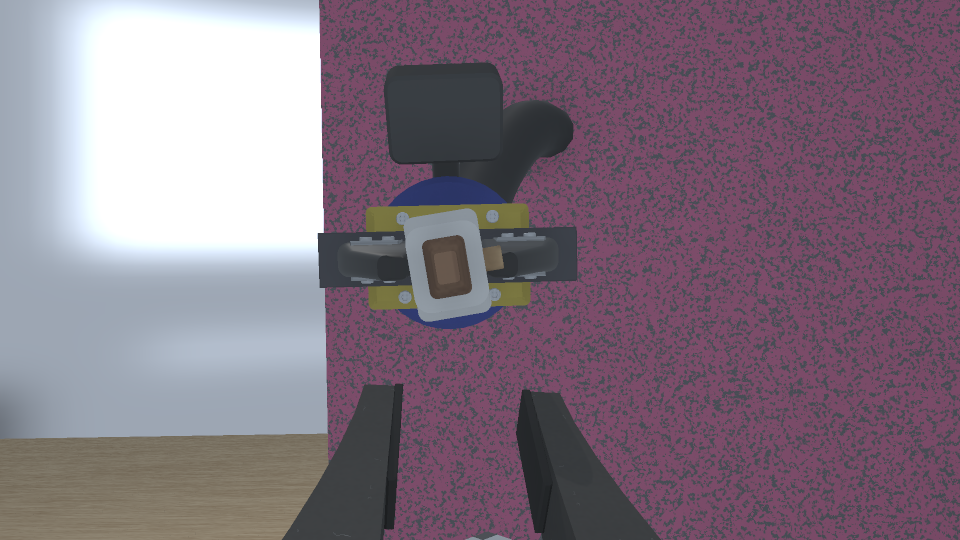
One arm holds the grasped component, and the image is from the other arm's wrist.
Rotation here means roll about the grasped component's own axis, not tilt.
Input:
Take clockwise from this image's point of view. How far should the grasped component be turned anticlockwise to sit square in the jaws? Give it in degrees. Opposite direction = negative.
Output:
-8

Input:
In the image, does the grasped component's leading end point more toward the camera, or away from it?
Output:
Toward
